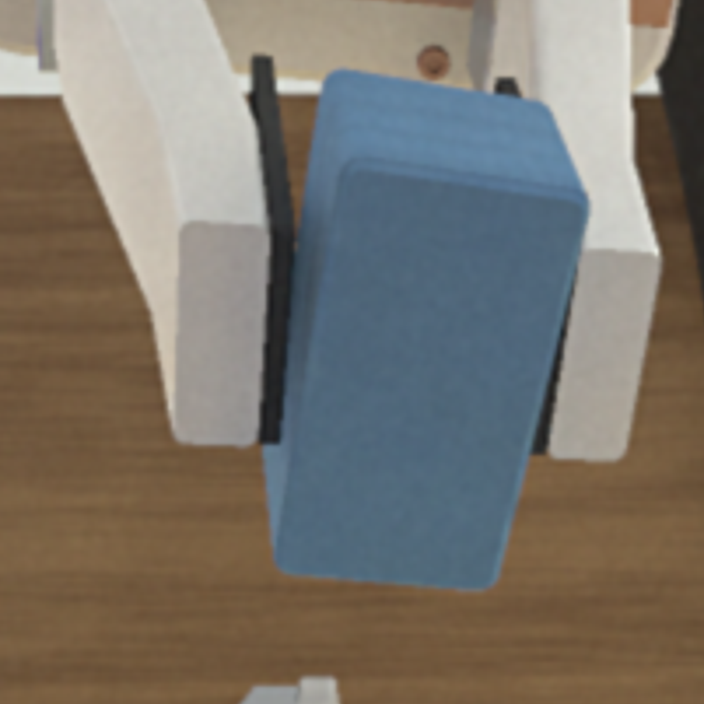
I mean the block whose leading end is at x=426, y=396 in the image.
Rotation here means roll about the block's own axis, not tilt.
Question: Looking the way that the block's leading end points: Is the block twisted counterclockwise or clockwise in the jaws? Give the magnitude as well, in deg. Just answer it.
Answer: counterclockwise, 5°
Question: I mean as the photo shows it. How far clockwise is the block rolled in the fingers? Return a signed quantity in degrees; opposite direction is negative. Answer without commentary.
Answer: 5
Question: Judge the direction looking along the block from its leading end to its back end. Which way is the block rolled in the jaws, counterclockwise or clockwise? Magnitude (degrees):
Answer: clockwise, 5°
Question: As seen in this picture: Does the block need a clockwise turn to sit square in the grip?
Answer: no
